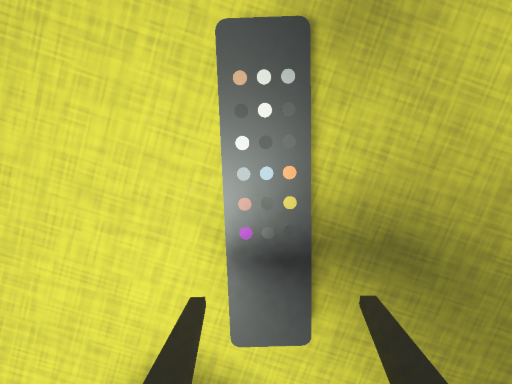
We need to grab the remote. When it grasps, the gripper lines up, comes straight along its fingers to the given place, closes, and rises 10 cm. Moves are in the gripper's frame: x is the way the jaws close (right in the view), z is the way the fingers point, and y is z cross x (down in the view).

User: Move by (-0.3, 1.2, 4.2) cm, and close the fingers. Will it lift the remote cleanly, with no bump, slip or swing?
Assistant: Yes

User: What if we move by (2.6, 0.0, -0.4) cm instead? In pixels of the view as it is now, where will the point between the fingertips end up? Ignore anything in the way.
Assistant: (349, 306)

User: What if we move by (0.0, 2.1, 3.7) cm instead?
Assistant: (276, 279)

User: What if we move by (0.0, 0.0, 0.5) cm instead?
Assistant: (281, 290)

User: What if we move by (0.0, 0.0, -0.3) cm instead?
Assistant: (283, 305)

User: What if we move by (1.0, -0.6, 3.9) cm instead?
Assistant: (296, 235)

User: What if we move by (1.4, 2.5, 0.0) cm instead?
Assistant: (311, 344)

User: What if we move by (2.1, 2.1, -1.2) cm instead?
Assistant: (336, 361)

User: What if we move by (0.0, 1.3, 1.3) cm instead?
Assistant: (279, 300)
